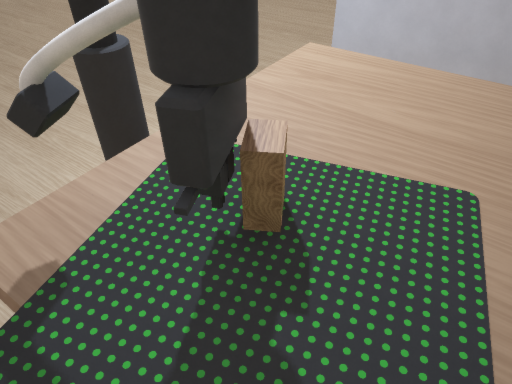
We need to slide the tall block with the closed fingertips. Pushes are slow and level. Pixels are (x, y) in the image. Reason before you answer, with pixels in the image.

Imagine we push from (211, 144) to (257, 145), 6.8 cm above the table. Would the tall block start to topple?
Center of mass: (264, 176)
The push is 6.8 cm up, and the edge of the base is 1.5 cm past the center of mass.
Tipping takes table friction over about 0.2, and most tables have more.
Answer: Yes
